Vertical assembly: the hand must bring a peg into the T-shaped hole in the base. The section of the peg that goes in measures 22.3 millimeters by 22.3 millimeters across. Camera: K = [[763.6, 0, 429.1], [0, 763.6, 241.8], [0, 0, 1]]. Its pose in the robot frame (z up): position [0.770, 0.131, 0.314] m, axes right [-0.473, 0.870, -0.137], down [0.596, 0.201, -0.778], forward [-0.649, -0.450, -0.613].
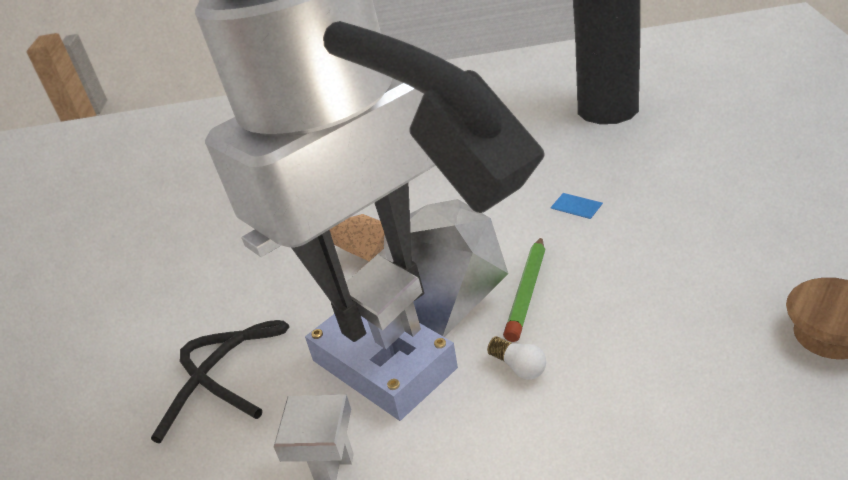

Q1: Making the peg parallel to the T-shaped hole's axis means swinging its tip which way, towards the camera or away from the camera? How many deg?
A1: 7° towards
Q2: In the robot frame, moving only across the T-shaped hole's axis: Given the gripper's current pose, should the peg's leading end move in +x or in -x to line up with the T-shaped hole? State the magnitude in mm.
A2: 6.9 mm +x
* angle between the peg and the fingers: 12°
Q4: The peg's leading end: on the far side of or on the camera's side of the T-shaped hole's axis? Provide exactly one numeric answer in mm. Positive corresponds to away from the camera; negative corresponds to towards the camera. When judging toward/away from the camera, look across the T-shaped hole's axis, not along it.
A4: 4.6
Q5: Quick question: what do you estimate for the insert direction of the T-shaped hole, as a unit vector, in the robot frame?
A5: [0.00, 0.00, -1.00]
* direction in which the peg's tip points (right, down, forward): [0.17, 0.69, 0.71]
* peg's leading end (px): [393, 333]
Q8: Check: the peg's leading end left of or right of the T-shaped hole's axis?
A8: right
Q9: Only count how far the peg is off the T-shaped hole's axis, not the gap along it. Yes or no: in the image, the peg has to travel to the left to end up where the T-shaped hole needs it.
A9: Yes
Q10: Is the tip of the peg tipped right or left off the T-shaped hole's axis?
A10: right
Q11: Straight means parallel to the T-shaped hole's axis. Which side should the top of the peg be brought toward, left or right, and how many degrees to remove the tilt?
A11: Right, 3°
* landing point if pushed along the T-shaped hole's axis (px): [396, 343]
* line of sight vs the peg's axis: 39°
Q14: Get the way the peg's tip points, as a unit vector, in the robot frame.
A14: [-0.13, -0.04, -0.99]
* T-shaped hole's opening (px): [388, 351]
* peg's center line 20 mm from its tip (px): [386, 311]
